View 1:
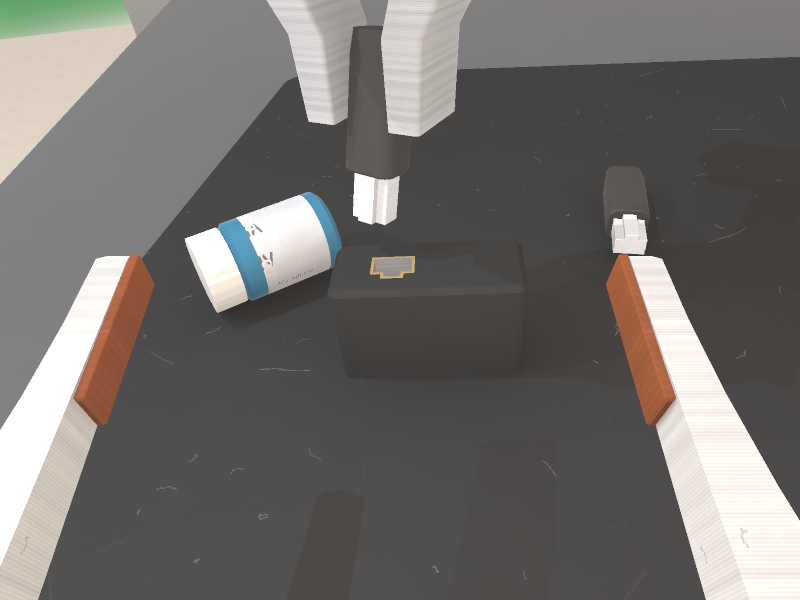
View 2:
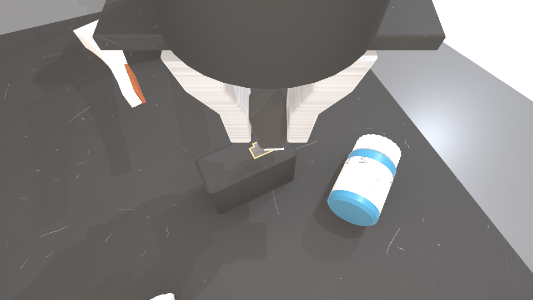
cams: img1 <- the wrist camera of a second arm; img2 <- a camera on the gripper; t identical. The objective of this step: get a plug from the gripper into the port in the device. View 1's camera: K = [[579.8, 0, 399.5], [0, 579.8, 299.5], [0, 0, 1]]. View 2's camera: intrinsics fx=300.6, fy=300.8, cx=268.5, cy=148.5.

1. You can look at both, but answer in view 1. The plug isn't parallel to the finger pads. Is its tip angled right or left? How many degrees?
4.3° left
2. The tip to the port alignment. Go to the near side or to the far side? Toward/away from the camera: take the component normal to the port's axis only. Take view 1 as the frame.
near side
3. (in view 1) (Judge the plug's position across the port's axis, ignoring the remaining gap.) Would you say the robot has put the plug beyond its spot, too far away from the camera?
Yes
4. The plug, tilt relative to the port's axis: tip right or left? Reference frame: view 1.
left
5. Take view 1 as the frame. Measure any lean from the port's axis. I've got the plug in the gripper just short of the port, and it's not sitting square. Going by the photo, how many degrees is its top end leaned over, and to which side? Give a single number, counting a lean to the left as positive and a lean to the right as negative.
-10.5°
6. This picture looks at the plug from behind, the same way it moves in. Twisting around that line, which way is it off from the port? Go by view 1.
Clockwise.
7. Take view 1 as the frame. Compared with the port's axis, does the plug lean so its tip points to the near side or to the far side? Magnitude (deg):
9.5° to the near side
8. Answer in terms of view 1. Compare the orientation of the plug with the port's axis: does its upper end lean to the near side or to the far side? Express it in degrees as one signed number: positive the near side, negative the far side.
-9.5
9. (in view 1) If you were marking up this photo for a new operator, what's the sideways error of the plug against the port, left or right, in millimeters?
Left, 3.7 mm
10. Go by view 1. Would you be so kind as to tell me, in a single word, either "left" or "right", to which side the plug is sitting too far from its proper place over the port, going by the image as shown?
left
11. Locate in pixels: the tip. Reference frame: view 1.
(374, 217)
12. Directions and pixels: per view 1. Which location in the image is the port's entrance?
(392, 265)
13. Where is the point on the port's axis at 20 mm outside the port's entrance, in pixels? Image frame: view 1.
(386, 210)
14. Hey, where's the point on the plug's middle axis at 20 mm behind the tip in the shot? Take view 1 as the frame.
(378, 153)
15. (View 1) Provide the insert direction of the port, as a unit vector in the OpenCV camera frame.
[0.09, 0.76, 0.65]
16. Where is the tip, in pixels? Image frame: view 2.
(274, 144)
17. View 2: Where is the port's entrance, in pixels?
(261, 149)
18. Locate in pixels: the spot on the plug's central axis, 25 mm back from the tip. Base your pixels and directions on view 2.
(271, 129)
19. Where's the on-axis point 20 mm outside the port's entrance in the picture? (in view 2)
(259, 130)
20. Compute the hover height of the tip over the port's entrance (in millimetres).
12.6
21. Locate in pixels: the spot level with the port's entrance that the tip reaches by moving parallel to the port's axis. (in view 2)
(274, 155)
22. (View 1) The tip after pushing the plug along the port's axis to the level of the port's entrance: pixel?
(379, 250)
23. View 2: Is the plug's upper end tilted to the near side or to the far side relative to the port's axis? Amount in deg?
13.6° to the near side
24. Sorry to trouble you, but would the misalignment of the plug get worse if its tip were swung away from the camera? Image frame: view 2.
Yes
